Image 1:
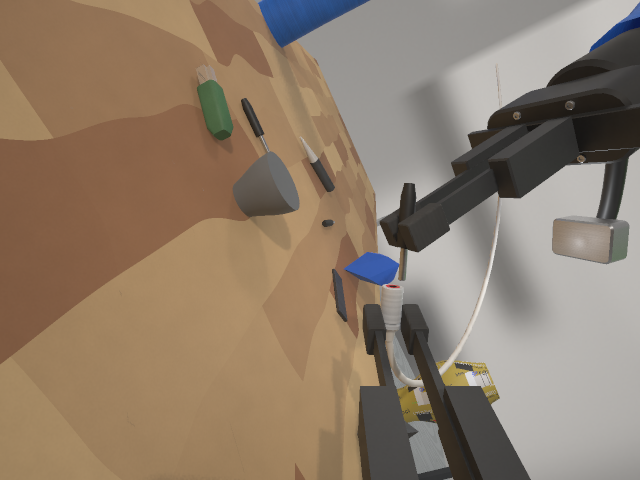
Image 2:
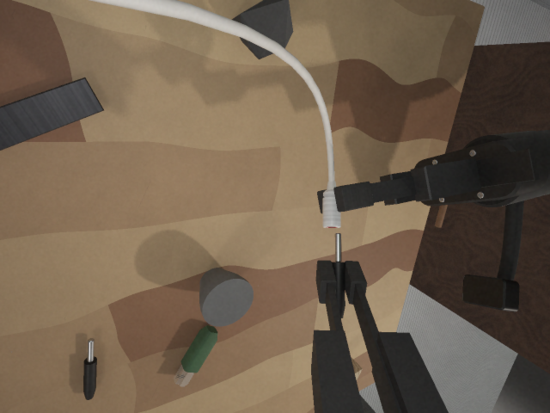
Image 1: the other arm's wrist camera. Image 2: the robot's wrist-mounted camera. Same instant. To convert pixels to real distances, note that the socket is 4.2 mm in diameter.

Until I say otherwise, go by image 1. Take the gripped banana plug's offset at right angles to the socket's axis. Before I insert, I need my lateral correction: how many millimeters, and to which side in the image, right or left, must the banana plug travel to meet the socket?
4.5 mm, left
